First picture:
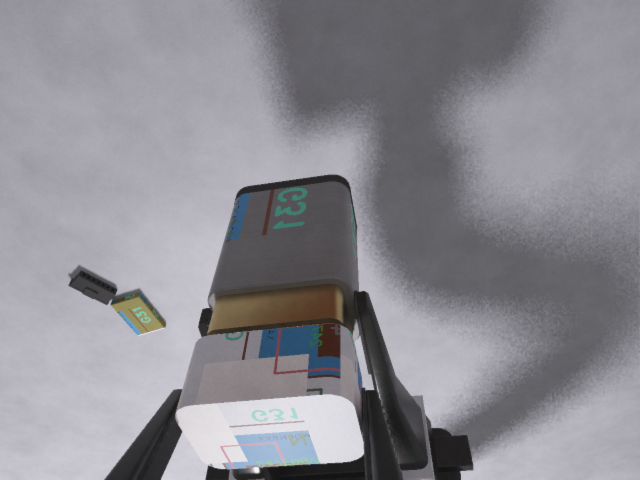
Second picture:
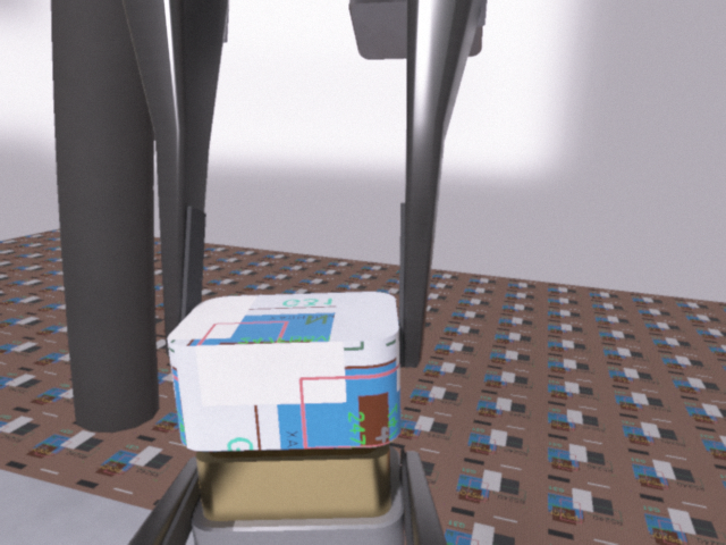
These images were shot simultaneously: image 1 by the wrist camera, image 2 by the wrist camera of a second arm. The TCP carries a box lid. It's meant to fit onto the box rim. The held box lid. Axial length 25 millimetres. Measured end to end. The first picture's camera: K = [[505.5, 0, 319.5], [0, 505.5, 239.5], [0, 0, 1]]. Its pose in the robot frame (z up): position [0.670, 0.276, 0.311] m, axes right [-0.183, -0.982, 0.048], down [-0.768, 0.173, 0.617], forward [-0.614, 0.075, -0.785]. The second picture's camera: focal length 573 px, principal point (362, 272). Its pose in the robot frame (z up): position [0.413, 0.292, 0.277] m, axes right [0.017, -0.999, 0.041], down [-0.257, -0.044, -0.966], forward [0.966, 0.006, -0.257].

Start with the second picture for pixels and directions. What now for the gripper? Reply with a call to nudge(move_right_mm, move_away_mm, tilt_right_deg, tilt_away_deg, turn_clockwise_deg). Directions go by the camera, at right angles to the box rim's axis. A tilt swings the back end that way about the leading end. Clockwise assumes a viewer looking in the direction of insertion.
nudge(0.0, -0.1, 0, 0, 0)
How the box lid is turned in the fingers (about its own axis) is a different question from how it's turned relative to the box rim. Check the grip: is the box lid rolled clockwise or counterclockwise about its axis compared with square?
Counterclockwise
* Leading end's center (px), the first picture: (280, 364)
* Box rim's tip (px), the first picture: (281, 353)
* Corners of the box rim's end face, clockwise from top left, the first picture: (202, 330), (342, 316), (355, 375), (229, 385)
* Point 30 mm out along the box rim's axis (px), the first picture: (272, 438)
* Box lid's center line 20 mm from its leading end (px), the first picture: (274, 420)
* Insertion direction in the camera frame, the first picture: [0.03, -0.63, 0.78]
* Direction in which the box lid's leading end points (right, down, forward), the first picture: [0.03, -0.63, 0.78]
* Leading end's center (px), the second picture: (297, 410)
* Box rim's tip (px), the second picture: (298, 426)
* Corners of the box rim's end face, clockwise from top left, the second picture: (223, 401), (387, 396), (390, 458), (190, 463)
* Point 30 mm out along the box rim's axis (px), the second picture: (289, 312)
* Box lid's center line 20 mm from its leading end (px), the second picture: (291, 334)
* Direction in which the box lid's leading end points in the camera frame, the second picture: [0.04, 0.97, 0.25]
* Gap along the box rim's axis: 4.4 mm
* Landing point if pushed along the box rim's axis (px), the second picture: (298, 426)
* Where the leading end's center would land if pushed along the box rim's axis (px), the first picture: (281, 353)
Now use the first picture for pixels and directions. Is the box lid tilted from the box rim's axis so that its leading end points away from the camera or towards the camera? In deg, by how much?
0°
